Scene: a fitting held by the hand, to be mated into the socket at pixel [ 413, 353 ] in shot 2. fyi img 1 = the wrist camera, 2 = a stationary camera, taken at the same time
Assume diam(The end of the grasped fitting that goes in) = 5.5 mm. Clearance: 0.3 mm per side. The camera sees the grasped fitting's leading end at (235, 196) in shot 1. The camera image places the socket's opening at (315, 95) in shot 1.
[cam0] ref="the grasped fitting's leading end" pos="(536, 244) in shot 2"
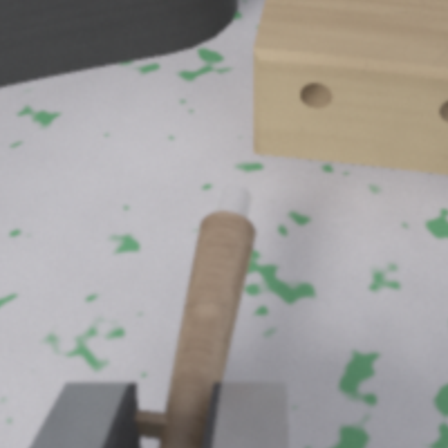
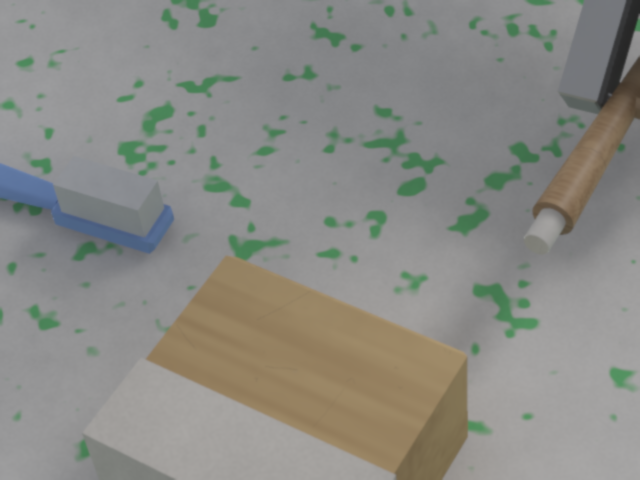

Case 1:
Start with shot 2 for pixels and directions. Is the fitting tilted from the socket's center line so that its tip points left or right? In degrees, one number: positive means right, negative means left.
0.0
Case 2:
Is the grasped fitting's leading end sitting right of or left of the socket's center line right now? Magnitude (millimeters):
8.5 mm right
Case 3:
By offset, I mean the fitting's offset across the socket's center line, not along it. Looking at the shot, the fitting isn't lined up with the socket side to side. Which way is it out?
Right
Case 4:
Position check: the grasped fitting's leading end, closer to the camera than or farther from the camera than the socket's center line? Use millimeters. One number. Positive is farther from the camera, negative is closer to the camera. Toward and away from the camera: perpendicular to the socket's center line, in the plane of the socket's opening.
-6.5
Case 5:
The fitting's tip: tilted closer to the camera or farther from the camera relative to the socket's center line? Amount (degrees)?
0.0°
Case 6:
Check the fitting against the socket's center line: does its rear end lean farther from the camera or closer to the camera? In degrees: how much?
0.0°
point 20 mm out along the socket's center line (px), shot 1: (305, 167)
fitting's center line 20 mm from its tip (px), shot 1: (214, 293)
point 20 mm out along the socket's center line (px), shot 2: (462, 279)
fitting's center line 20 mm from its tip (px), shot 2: (578, 176)
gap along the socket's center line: 31.8 mm
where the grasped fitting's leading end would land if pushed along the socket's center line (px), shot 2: (461, 363)
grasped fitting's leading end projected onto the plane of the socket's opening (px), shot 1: (262, 77)
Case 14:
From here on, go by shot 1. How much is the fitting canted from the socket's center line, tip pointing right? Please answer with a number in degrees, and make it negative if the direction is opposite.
0.0
